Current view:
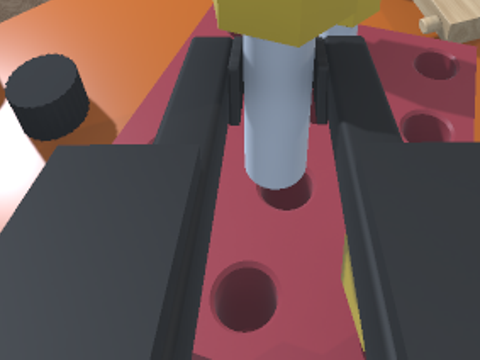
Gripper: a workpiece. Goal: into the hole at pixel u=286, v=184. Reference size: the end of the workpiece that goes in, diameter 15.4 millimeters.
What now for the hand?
Move the workpiece 3 mm right and 20 mm away from the camera. Then push it straight in.

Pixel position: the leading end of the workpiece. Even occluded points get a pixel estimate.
[275, 164]

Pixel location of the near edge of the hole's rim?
[286, 207]

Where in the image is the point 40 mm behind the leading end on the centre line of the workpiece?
[279, 43]

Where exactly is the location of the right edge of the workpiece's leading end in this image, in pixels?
[302, 164]

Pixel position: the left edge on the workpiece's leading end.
[248, 164]

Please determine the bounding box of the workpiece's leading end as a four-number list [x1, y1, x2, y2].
[248, 142, 302, 188]

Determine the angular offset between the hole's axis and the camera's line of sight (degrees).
37.6°

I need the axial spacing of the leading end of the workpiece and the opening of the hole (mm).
33 mm

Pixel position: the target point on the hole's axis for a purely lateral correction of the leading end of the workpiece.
[287, 106]

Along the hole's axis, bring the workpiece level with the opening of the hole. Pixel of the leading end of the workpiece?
[276, 244]
